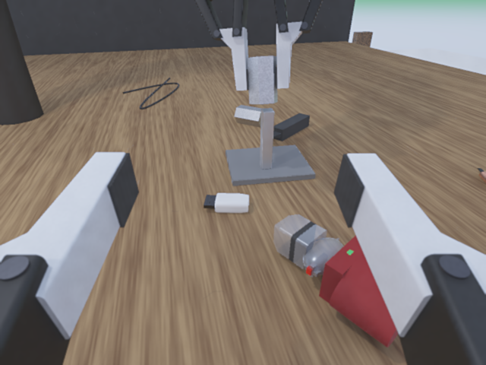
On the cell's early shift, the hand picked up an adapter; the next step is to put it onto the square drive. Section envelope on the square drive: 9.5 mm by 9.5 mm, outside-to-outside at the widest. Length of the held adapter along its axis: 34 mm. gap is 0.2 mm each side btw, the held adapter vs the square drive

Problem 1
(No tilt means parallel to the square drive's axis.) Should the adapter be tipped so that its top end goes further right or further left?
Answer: right

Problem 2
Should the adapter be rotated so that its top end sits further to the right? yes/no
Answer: yes

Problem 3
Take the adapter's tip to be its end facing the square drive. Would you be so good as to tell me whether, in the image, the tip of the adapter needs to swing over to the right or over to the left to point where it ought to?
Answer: It needs to swing 3.8° over to the left.

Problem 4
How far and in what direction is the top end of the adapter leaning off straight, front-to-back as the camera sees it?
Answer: 12.2° away from the camera

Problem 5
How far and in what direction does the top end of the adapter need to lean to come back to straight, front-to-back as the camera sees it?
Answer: 12.2° toward the camera

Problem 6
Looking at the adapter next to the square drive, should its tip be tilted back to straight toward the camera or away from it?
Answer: Its tip should be tilted back away from the camera.

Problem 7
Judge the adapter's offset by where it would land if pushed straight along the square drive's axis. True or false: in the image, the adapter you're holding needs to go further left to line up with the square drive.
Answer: False

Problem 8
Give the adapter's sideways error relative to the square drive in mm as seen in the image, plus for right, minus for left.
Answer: -3.6 mm
